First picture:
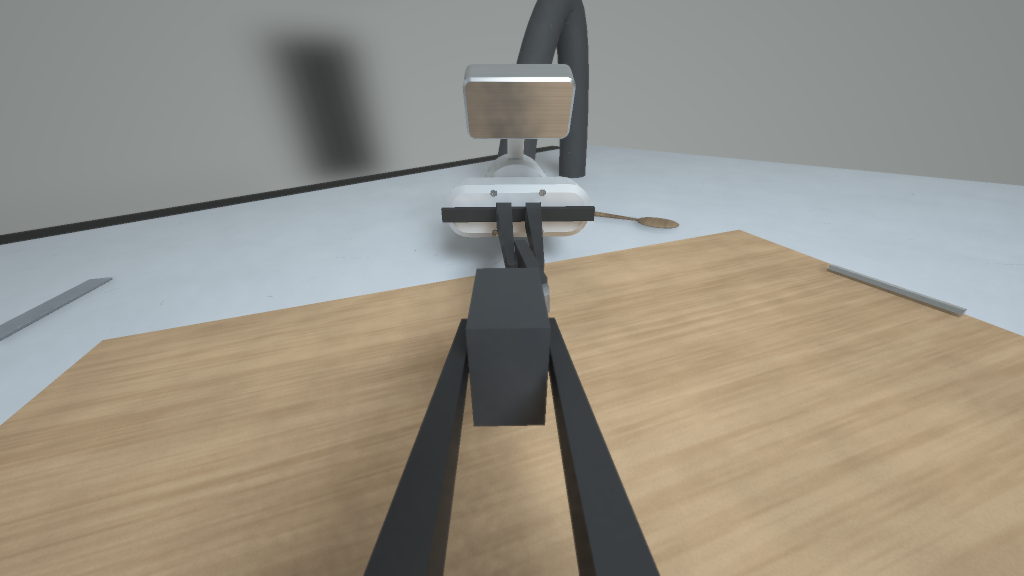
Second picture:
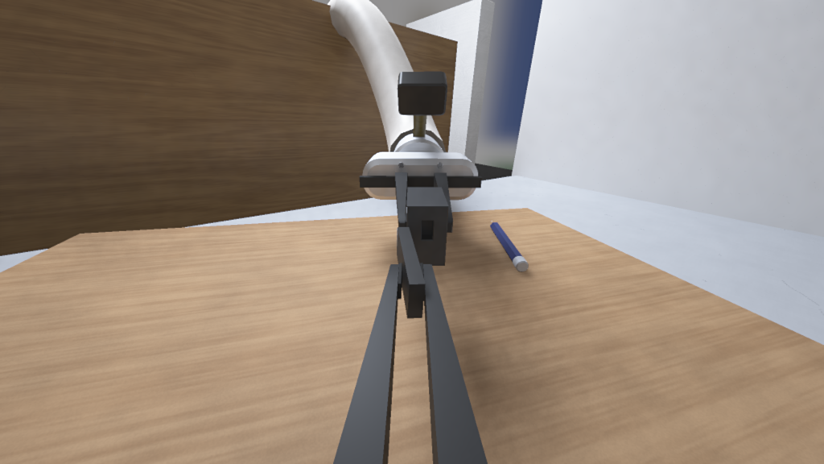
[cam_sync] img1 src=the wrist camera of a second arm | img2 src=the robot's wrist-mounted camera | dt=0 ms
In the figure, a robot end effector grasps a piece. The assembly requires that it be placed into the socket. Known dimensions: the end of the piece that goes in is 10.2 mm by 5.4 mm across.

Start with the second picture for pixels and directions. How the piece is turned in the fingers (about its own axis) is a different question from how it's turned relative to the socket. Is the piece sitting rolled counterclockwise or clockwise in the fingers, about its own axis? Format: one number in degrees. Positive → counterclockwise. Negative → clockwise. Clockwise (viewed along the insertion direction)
-3
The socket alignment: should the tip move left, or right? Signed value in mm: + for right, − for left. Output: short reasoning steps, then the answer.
Tip at (401, 235), socket at (427, 230)
Gap along the axis ≈ 0.8 mm
Pushed straight in, it lands at (401, 234)
Its miss has a component of 26.0 px left
Scale that way ≈ 1.96 px/mm
Offset = 26.0 / 1.96 = 13.3 mm
So: 13.3
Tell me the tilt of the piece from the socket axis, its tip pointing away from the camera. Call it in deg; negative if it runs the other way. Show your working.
If it were straight, the piece would be seen about 25° from end-on
It's seen about 27° from end-on
Its rear end leans 27 - 25 = 2° farther from the camera, so its tip points closer to the camera
So: -2
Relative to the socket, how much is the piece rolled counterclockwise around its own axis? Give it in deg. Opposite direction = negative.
-3
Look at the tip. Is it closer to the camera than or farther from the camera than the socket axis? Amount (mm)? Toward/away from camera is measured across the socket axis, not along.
1.8 mm farther
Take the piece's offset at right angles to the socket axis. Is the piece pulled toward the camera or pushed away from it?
pushed
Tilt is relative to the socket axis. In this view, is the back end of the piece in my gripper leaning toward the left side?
No
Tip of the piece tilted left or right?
Left
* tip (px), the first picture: (544, 304)
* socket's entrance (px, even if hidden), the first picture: (507, 300)
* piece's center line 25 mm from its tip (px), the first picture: (530, 276)
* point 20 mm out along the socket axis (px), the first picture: (507, 276)
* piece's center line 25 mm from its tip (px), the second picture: (407, 260)
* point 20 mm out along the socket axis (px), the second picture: (429, 249)
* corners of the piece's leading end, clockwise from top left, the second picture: (397, 228), (405, 228), (404, 241), (397, 241)
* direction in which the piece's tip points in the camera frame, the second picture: [-0.13, -0.43, 0.89]
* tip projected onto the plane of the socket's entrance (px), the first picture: (544, 305)
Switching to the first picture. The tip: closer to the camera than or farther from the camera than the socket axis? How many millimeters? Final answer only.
3.6 mm farther
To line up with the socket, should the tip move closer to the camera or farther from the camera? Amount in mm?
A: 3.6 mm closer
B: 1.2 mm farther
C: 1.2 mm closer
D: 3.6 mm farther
A
